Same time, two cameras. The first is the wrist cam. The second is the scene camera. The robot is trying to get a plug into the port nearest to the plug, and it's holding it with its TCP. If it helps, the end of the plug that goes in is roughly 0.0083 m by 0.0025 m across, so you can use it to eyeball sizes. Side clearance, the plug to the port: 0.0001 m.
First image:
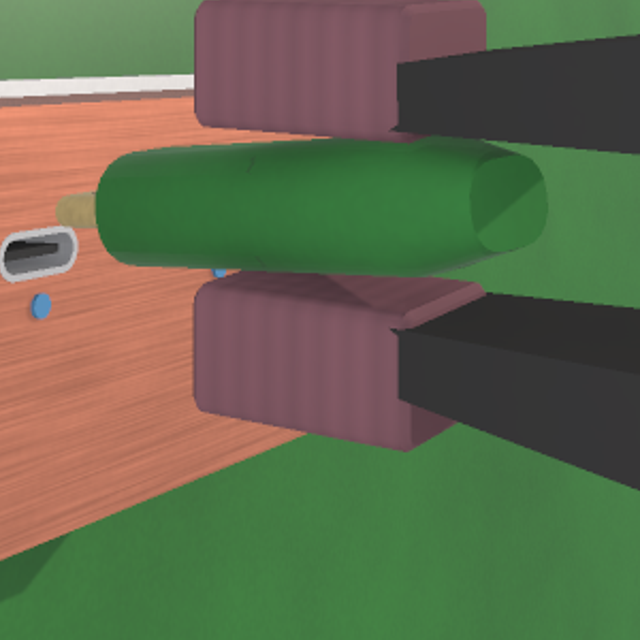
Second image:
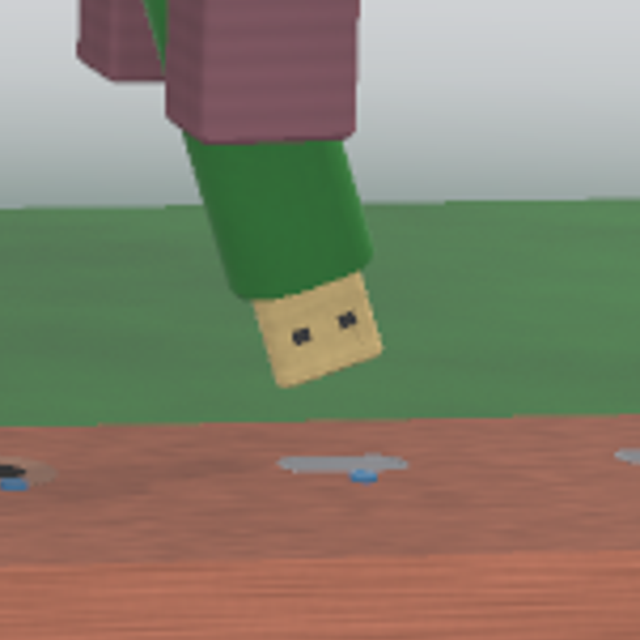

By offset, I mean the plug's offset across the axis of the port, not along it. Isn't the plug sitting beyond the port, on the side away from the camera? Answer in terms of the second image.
Yes

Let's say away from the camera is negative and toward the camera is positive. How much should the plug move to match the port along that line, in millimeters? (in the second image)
+3.8 mm

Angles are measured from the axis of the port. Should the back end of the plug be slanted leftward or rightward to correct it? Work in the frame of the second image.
It should be slanted rightward.

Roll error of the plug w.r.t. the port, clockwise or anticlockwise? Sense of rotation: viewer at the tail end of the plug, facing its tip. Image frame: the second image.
Anticlockwise

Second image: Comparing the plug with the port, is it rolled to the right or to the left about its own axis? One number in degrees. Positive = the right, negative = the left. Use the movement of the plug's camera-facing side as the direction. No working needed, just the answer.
+3.4

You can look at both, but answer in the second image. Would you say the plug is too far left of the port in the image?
Yes

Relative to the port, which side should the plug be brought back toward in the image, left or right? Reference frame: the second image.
Right
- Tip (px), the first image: (98, 205)
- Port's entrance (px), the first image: (39, 253)
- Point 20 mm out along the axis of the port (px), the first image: (246, 265)
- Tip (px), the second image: (330, 369)
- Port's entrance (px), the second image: (342, 463)
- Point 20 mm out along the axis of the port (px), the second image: (350, 185)
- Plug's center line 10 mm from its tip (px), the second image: (291, 237)
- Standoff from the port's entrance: 5.8 mm
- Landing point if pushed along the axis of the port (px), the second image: (328, 449)
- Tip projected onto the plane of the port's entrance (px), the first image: (41, 203)

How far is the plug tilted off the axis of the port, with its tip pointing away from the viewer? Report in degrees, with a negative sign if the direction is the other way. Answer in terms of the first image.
+17.7

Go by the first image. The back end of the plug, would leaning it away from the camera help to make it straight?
Yes
